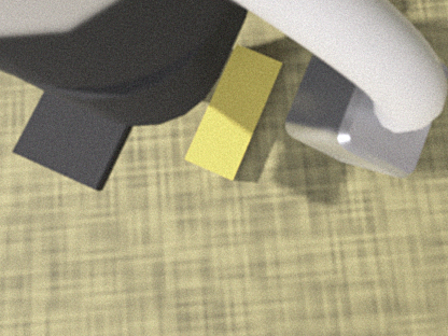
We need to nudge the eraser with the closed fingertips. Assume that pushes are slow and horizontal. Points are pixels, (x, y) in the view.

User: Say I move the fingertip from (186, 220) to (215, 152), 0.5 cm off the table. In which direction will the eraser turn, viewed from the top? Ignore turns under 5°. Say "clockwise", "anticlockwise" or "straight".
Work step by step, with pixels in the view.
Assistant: In the view, it goes mostly up.
The center of mass is at (234, 112).
The push's line passes through the center of mass.
Pushing up, through the center of mass, slides it with almost no turn.
Answer: straight
